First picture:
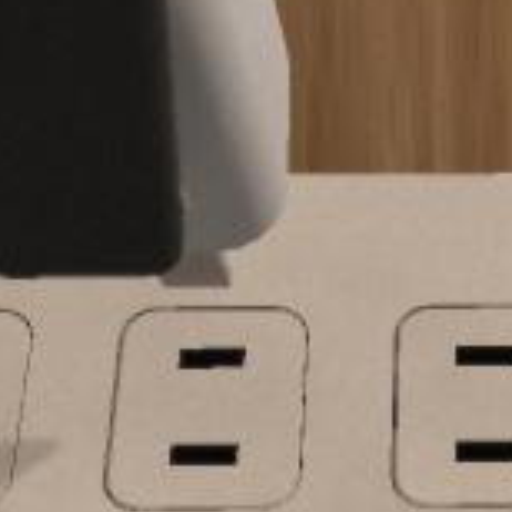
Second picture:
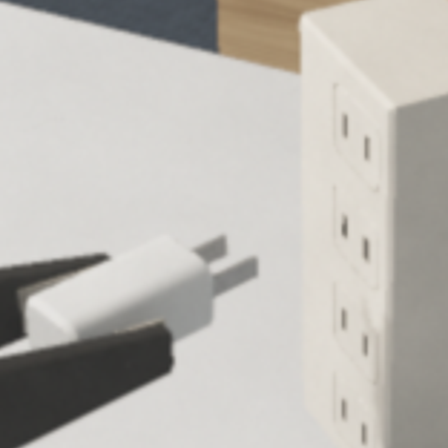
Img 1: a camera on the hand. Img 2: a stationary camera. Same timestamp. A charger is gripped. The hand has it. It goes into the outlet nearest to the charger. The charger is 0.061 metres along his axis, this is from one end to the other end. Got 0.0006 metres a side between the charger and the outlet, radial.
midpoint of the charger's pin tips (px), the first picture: [200, 219]
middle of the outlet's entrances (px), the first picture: [208, 405]
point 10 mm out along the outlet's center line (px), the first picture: [193, 356]
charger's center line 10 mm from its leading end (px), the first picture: [180, 173]
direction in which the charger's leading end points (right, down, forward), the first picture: [-0.02, 0.24, 0.97]
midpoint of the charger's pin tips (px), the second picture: [241, 254]
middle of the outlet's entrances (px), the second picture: [355, 237]
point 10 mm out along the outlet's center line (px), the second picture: [321, 247]
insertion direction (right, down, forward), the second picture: [0.89, -0.25, 0.39]
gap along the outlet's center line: 3.3 cm
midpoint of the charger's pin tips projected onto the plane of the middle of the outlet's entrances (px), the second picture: [354, 223]
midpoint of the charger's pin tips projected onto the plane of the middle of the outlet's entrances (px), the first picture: [248, 402]
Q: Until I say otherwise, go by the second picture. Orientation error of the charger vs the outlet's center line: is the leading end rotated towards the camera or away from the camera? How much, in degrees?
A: away, 11°
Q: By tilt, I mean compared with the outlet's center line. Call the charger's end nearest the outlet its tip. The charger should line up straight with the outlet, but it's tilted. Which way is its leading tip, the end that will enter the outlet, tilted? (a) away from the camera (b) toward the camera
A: a
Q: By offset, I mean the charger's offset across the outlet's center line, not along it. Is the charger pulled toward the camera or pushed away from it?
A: pulled
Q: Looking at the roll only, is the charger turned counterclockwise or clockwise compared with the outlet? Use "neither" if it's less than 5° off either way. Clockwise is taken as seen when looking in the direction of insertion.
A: neither
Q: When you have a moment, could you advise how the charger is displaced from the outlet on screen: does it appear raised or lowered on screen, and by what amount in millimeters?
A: Raised, 4 mm
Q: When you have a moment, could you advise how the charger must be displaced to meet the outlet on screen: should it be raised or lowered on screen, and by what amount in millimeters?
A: Lowered, 4 mm
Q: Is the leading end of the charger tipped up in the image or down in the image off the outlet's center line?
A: up
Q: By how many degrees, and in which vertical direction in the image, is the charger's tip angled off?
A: 9° up
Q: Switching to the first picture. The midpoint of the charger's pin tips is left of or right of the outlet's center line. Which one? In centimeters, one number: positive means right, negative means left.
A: 0.4
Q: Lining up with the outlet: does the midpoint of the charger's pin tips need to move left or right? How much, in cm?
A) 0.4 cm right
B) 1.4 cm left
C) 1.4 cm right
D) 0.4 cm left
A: D
